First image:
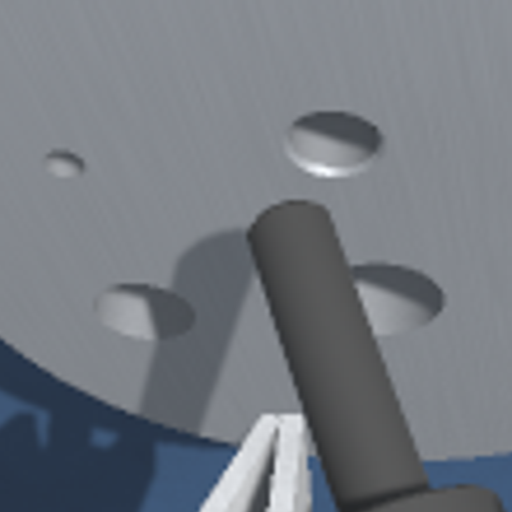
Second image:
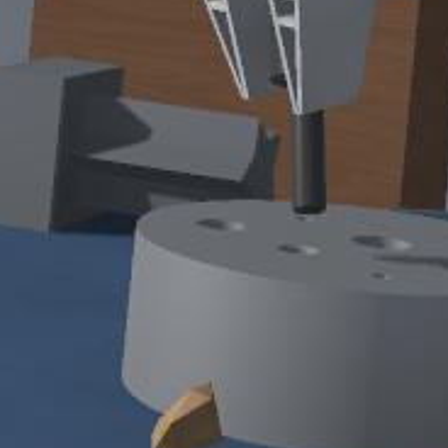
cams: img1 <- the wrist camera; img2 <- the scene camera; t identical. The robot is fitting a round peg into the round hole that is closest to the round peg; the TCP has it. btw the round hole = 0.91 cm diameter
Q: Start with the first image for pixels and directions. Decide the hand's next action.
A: Swing the round peg's tail end 20° to the left and 4° nearer to the camera, pivoting on its leading end. Move the round peg 4.1 mm to the right. Then slide it straight in.

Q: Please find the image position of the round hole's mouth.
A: (333, 144)

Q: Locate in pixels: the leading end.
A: (285, 219)

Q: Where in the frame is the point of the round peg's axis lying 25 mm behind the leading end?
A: (367, 453)

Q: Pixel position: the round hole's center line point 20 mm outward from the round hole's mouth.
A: (323, 313)

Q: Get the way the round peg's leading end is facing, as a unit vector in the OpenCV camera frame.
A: [-0.33, -0.75, 0.58]

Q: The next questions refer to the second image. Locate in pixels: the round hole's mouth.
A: (298, 249)

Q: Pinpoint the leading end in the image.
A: (309, 212)

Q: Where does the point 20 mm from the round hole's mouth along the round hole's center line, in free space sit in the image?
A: (305, 167)

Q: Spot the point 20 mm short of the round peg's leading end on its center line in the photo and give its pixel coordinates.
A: (307, 130)

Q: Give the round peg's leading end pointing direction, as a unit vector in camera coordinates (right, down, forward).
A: [0.01, 0.94, -0.34]

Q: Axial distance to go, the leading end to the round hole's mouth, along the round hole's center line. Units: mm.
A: 9.9 mm

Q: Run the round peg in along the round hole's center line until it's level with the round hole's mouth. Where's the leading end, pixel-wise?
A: (305, 253)

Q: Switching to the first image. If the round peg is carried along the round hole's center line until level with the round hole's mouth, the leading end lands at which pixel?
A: (293, 140)
